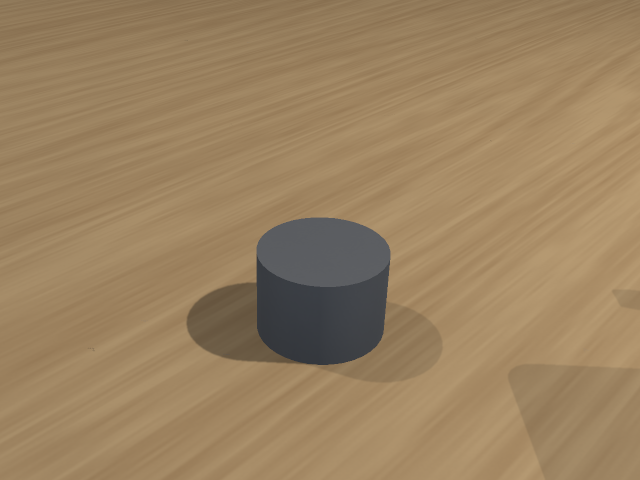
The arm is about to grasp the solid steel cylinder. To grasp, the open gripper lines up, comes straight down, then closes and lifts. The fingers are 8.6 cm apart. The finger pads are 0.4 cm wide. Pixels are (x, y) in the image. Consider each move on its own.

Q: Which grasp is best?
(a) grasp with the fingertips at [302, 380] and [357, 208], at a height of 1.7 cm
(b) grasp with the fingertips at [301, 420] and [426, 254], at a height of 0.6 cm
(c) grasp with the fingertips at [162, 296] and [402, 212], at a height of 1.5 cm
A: (a)

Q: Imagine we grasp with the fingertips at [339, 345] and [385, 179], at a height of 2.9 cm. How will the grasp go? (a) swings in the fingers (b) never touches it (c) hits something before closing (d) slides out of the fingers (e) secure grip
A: b

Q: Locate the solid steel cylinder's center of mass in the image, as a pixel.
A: [321, 288]

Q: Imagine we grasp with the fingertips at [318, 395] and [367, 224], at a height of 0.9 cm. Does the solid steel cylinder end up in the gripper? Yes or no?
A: Yes

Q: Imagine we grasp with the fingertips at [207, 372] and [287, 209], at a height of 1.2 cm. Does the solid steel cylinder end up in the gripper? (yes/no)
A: no

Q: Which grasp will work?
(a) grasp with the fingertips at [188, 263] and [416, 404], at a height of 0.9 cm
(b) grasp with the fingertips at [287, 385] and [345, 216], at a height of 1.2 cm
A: (b)
